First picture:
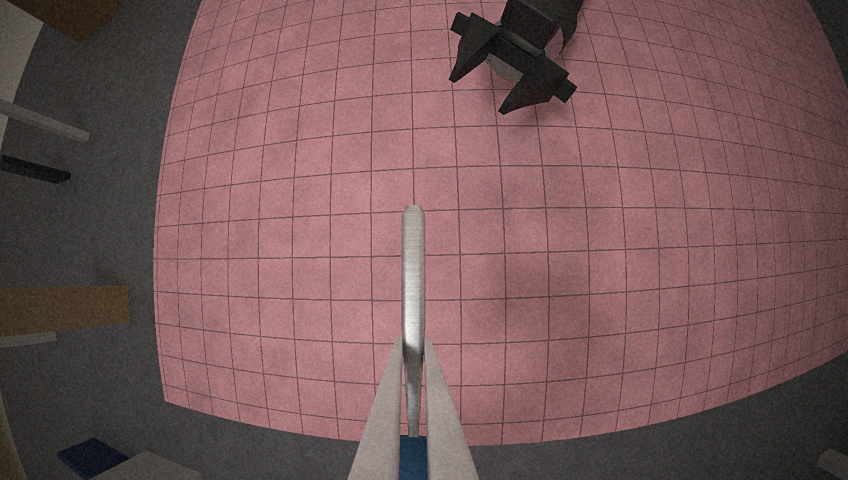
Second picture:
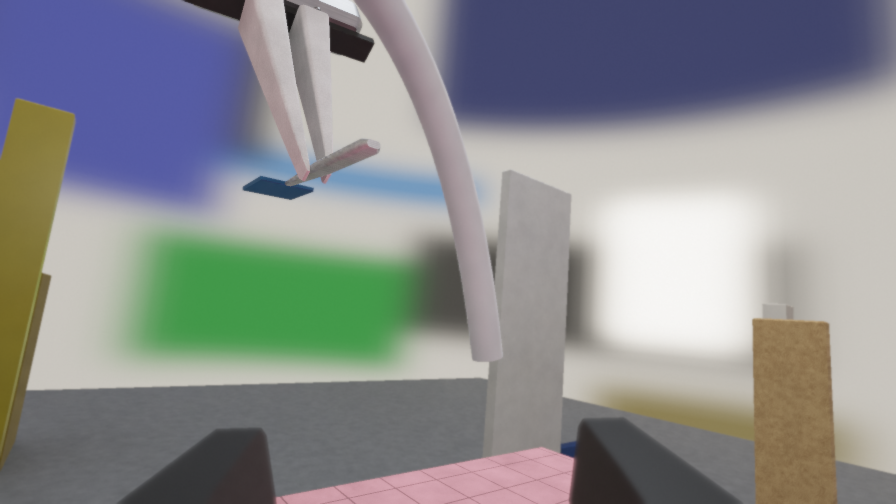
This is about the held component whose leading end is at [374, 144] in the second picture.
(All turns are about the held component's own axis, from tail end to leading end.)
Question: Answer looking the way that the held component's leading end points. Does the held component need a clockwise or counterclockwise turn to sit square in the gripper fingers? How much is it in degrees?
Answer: Clockwise, 5°

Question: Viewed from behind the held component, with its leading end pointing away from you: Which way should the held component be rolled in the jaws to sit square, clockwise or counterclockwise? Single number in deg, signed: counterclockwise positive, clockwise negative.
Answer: -5
